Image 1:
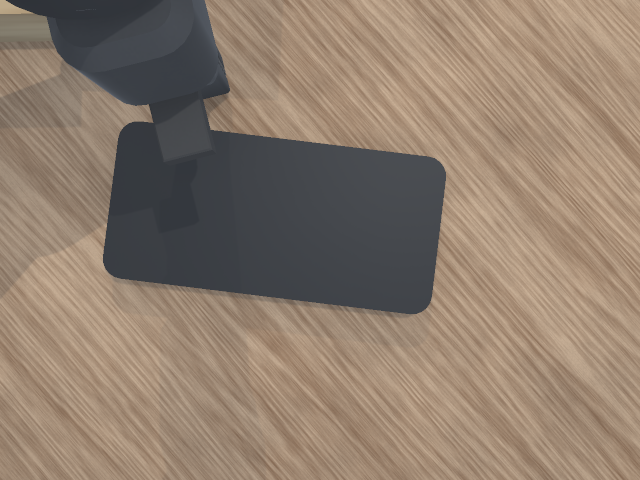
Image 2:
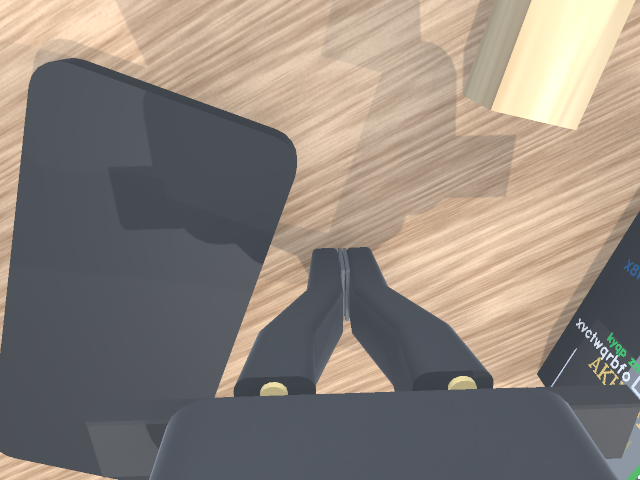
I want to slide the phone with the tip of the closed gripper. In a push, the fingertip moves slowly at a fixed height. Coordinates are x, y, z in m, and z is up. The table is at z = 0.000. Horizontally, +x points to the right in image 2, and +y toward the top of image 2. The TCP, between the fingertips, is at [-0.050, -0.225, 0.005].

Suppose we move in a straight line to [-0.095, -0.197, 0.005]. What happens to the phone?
It slides, and turns counterclockwise by about 25° (seen from above).
